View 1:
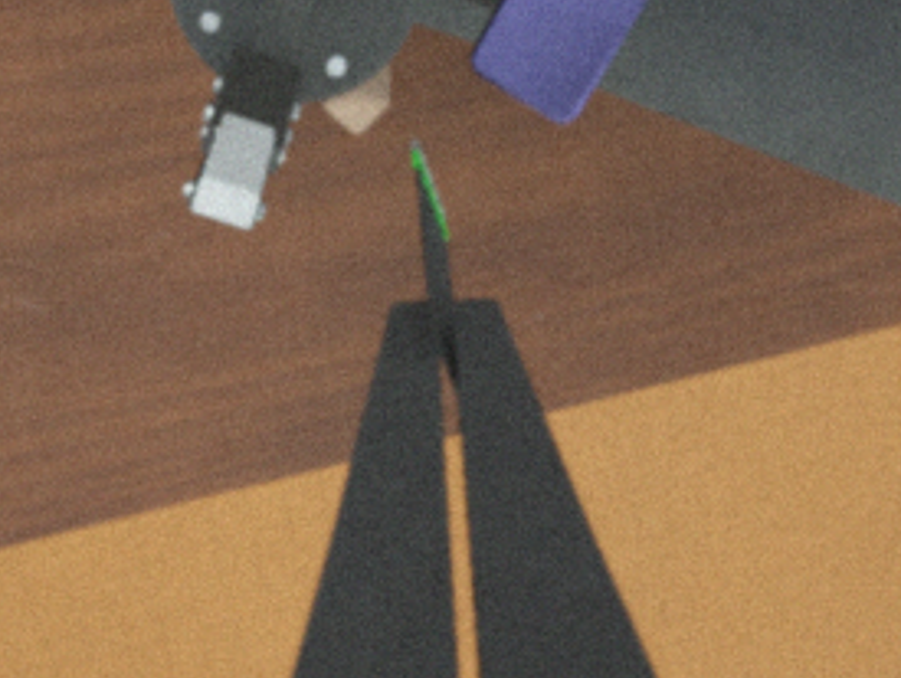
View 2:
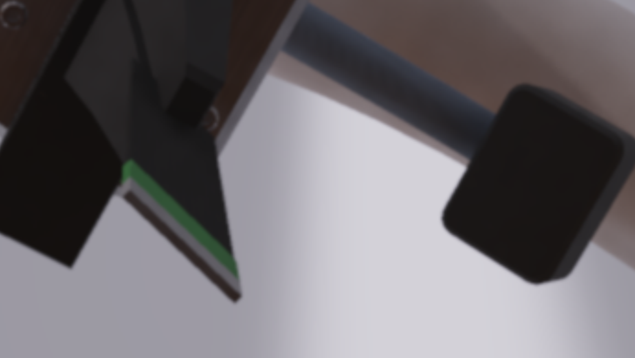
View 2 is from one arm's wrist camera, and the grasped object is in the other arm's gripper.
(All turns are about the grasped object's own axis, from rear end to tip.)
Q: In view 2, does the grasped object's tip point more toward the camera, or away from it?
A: Toward

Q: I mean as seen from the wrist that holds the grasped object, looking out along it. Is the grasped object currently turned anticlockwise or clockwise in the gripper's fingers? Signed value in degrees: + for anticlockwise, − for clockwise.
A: 17

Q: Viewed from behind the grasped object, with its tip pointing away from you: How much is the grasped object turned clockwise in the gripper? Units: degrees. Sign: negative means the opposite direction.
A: -17
